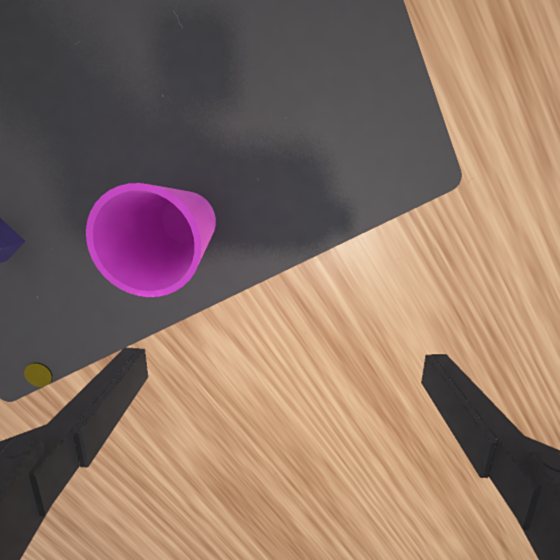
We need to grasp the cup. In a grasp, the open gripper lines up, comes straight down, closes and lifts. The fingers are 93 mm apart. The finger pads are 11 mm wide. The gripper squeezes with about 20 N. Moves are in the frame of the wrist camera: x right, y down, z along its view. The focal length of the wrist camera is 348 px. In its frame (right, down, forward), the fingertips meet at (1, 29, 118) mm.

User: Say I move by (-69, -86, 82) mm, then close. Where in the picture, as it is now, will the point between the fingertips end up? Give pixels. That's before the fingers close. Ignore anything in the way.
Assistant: (162, 180)

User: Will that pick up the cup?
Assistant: No

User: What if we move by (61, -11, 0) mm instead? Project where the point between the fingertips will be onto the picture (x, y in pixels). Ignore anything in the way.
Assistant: (464, 334)

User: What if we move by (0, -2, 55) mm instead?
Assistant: (282, 334)

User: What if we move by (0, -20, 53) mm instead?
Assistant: (282, 298)

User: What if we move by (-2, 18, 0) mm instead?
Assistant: (278, 419)
